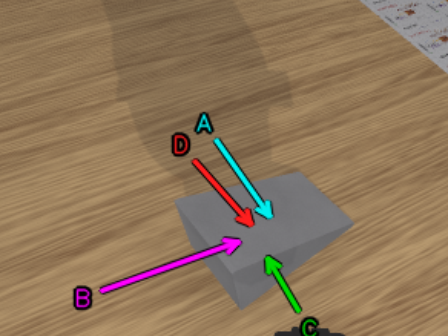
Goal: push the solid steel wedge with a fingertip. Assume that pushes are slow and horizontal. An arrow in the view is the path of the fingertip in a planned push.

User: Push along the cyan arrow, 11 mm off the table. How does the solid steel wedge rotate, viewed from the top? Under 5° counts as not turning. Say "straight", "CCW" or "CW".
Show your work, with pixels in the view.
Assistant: The push goes from [216, 140] to [269, 215].
In the view, it goes mostly down.
The center of mass is at [256, 232].
The push's line passes right of the center of mass.
Pushing down, right of the center of mass, turns it clockwise.
Answer: CW
